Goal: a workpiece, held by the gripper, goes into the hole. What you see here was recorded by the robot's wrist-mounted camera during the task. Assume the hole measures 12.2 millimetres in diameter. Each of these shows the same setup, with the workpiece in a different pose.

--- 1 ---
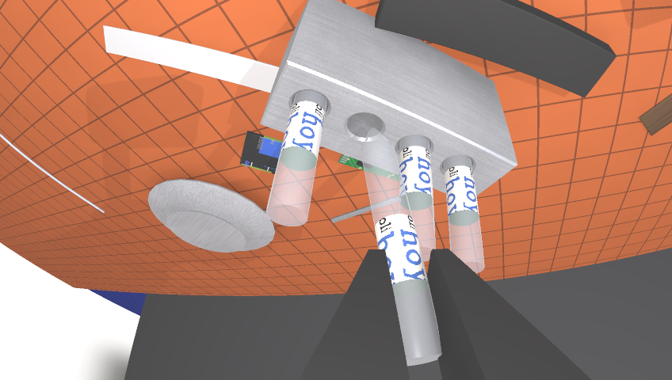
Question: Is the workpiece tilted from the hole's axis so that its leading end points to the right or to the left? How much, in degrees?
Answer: Left, 11°
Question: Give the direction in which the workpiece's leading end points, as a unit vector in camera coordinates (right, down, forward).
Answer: [-0.10, -0.78, 0.61]

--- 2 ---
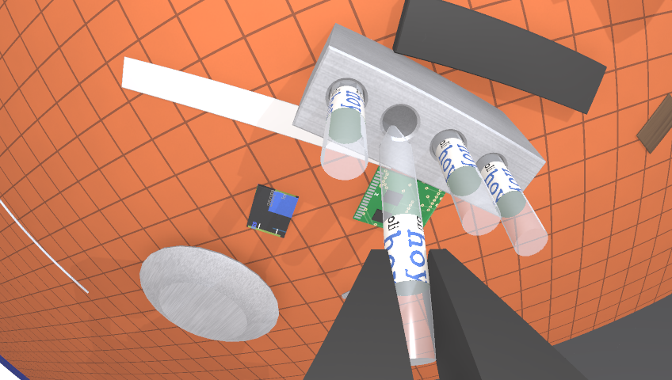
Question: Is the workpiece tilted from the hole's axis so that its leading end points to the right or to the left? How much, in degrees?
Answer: Right, 5°
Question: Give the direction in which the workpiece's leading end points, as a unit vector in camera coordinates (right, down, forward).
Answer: [0.01, -0.80, 0.60]

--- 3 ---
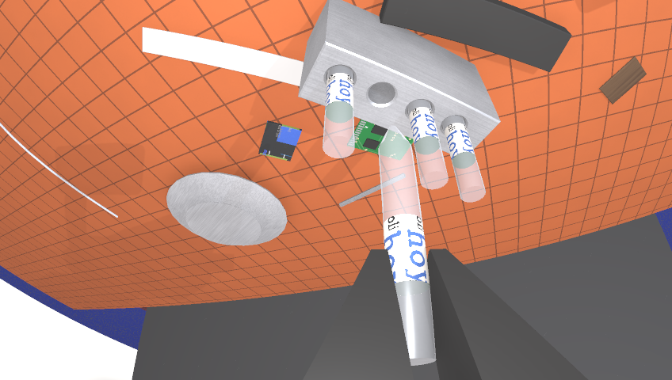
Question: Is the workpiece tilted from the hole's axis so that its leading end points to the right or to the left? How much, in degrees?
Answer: 0°
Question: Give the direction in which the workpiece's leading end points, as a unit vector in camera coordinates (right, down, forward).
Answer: [0.01, -0.80, 0.60]

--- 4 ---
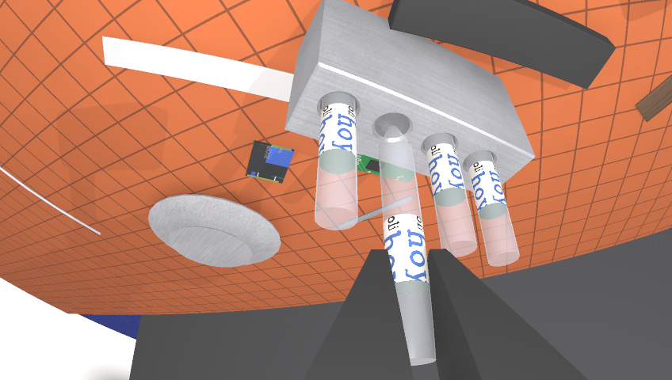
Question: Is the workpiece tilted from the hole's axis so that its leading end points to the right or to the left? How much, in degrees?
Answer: 0°
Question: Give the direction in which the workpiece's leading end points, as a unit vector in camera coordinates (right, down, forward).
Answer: [0.01, -0.80, 0.60]

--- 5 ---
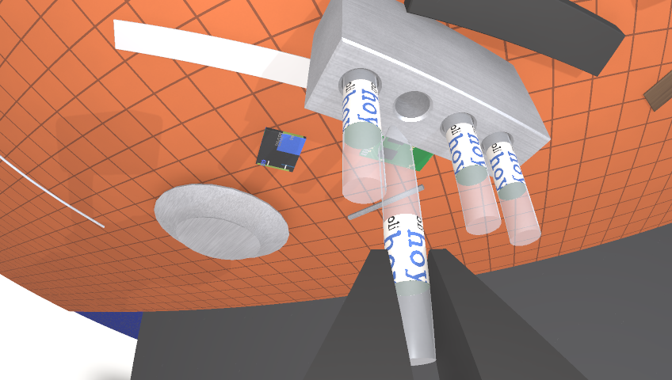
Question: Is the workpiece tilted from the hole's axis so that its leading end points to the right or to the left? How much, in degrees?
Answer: 0°
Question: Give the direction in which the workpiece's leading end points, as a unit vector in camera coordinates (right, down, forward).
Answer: [0.01, -0.80, 0.60]

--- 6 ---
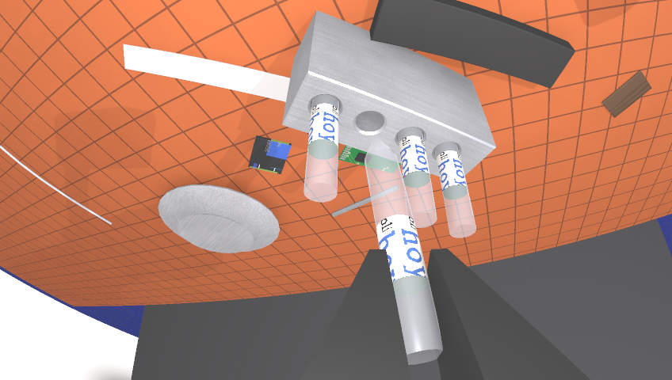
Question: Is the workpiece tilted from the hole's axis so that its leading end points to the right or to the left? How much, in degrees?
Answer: Left, 6°
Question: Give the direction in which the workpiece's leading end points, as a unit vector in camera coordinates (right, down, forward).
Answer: [-0.07, -0.72, 0.69]

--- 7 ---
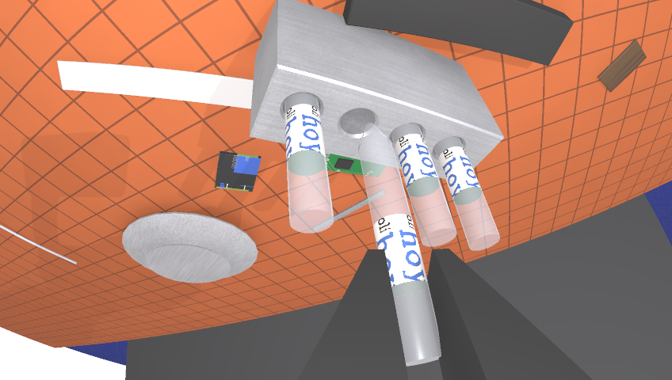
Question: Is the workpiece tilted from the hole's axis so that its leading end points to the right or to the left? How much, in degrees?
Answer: 0°
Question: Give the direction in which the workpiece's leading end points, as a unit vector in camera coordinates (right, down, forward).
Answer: [-0.12, -0.81, 0.57]
